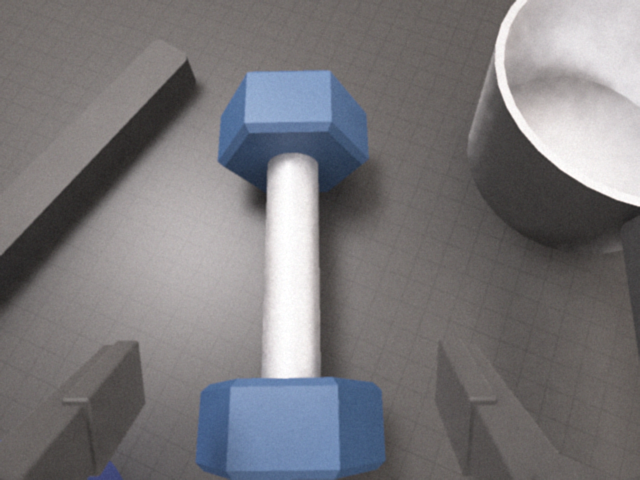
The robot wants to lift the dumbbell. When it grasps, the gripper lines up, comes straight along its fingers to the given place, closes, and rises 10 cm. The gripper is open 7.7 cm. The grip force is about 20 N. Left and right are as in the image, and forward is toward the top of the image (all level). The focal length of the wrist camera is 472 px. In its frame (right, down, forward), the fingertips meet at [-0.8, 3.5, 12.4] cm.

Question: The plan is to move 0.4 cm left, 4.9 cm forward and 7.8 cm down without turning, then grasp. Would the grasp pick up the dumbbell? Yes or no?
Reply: Yes

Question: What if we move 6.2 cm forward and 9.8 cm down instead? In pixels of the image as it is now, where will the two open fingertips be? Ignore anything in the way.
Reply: [230, 262] and [383, 261]

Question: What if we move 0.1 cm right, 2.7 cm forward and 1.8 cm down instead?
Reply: [176, 291] and [418, 290]

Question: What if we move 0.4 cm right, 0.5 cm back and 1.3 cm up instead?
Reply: [137, 390] and [467, 389]

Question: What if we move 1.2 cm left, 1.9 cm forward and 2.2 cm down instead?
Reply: [139, 317] and [378, 316]

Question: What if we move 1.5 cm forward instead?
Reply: [149, 317] and [431, 315]

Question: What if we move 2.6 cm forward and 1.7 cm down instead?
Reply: [173, 292] and [417, 291]
